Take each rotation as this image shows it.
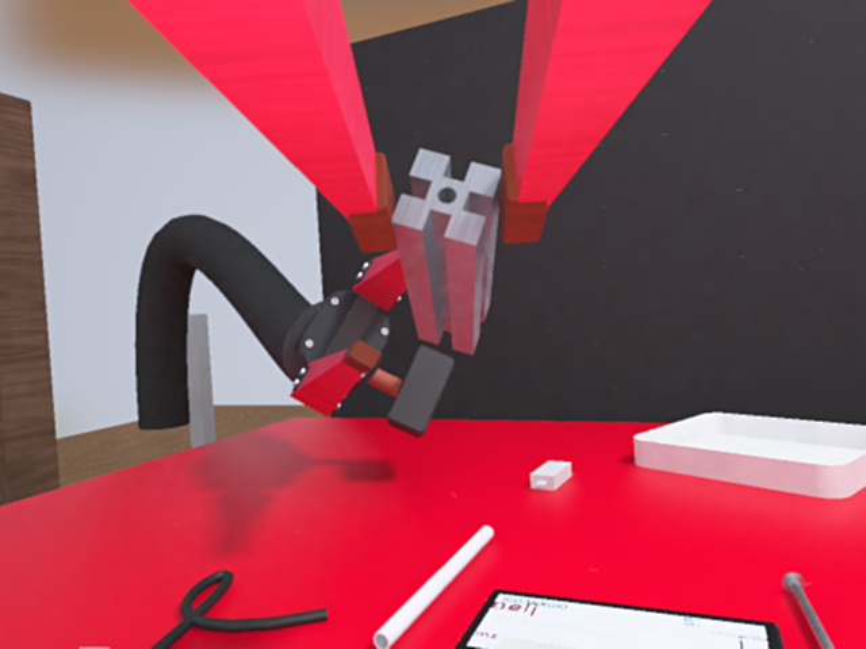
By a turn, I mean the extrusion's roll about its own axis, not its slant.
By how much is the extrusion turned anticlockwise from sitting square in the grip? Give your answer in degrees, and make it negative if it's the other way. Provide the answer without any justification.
-21
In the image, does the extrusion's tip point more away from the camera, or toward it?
away
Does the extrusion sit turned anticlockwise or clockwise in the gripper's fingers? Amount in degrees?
clockwise, 21°
